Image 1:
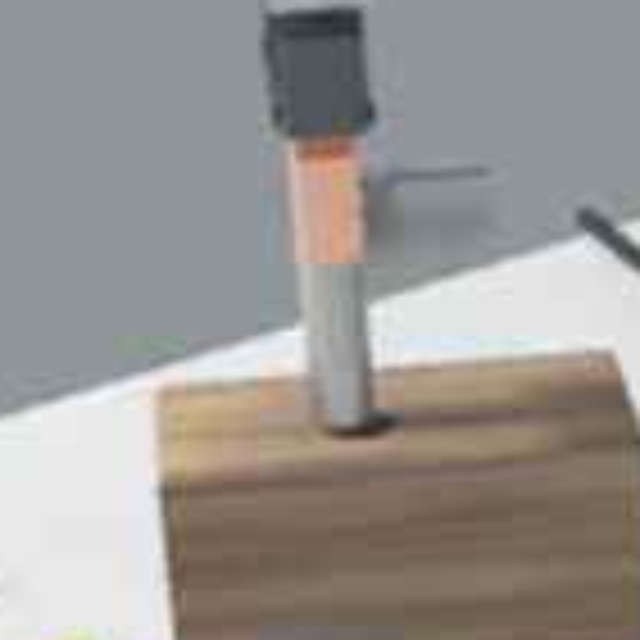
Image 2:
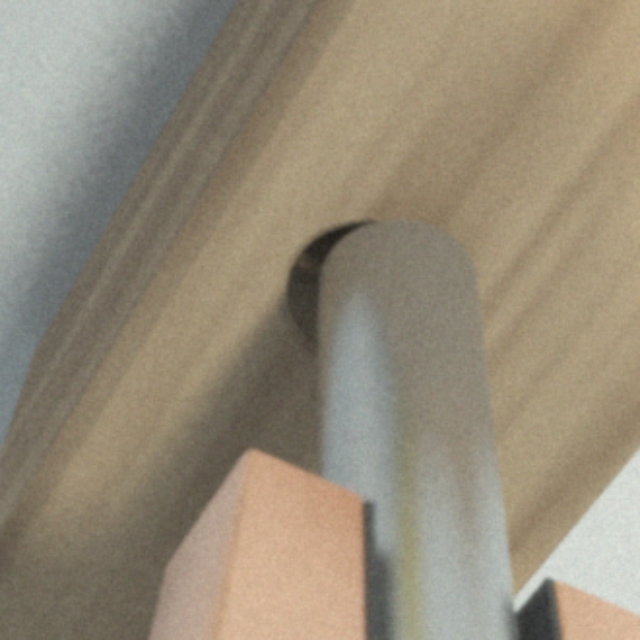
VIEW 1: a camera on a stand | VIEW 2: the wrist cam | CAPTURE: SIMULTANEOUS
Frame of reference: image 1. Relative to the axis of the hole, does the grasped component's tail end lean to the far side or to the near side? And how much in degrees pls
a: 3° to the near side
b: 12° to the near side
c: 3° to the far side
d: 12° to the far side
c
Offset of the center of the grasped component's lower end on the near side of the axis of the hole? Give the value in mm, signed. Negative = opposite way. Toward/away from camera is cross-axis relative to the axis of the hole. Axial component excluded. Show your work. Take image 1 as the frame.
Image 1: leading end at [343, 414], hole at [361, 424]
Image 2: leading end at [398, 287], hole at [368, 299]
Let g be the gap along the axis, d the offset away from image 1's camera, and s the offset to the right in image 1
s ≈ -3.6 mm
In image 1 it looks 2.3 mm out along the axis: 0.91 g + 0.42 d = 2.3
In image 2 it looks 2.4 mm across the axis (right is positive): 0.87 d - 0.49 s = 2.4
Solving: g = 2.2 mm, d = 0.7 mm
Answer: -0.7
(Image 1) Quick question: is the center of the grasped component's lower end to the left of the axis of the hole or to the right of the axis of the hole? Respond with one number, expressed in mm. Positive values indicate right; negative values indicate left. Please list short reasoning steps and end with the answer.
Leading end at [343, 414], hole at [361, 424]
Gap along the axis ≈ 2.2 mm
Pushed straight in, it lands at [343, 424]
Its miss has a component of 17.8 px left
Scale that way ≈ 4.94 px/mm
Offset = 17.8 / 4.94 = 3.6 mm
Answer: -3.6
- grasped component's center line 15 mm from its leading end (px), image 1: [337, 344]
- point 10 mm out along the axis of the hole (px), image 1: [358, 379]
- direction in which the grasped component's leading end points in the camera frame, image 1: [0.03, 0.88, 0.48]
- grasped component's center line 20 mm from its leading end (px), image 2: [406, 438]
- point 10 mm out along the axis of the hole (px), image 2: [363, 366]
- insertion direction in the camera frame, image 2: [0.00, -0.57, 0.82]
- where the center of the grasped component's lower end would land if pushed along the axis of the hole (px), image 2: [398, 273]
